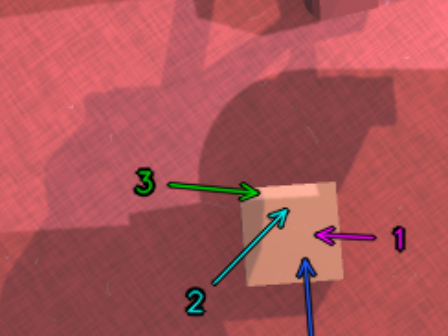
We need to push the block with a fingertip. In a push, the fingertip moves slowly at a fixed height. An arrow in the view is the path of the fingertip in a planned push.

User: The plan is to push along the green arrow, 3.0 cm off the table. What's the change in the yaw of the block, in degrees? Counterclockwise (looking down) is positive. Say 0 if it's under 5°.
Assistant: -16
